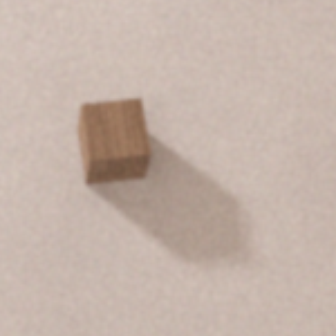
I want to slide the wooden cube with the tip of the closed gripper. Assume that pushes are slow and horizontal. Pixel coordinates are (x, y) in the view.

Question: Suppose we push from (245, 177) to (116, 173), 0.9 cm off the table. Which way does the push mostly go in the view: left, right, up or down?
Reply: left

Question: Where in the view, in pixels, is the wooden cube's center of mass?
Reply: (113, 141)

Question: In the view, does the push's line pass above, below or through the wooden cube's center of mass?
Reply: Below it

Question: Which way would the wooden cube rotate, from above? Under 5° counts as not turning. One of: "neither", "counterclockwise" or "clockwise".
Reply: clockwise
